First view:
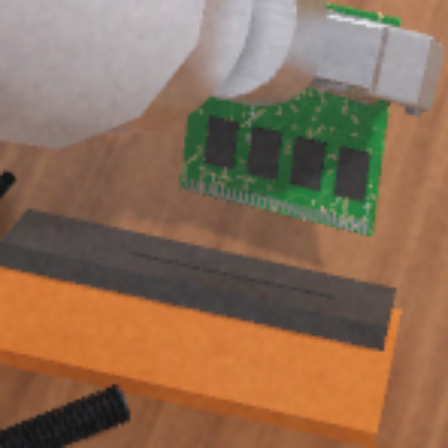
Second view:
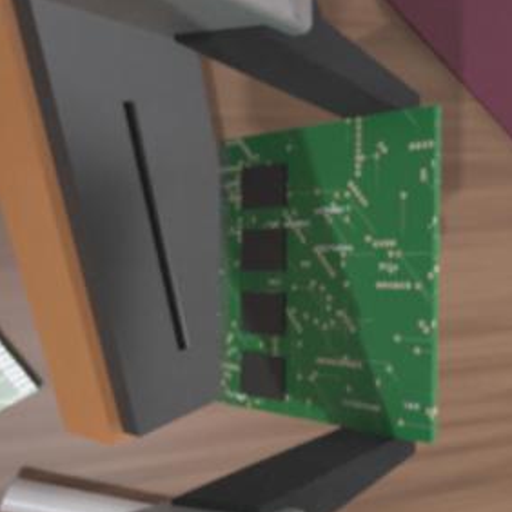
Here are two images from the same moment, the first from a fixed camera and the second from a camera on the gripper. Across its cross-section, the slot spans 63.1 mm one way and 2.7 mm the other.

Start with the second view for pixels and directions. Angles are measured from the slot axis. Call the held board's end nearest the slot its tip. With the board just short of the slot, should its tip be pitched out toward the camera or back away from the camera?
Out toward the camera
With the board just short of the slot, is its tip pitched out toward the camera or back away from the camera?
Back away from the camera
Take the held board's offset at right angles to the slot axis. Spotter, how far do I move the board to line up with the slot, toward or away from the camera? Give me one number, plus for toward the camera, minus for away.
+2.6 mm
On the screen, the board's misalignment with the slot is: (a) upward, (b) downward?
(b) downward
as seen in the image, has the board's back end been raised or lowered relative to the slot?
it's been raised.
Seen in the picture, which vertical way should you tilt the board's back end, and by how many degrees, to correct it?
Down, 2°
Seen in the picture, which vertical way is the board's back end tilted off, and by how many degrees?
Up, 2°
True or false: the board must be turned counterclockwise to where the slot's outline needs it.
True
